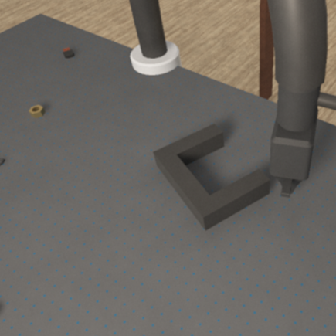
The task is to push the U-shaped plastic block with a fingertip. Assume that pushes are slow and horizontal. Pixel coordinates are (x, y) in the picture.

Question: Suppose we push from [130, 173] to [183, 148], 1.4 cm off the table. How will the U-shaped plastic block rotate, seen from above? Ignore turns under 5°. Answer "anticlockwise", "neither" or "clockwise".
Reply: clockwise

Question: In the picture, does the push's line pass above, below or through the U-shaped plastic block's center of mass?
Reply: Above it

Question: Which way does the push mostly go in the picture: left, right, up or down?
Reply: right
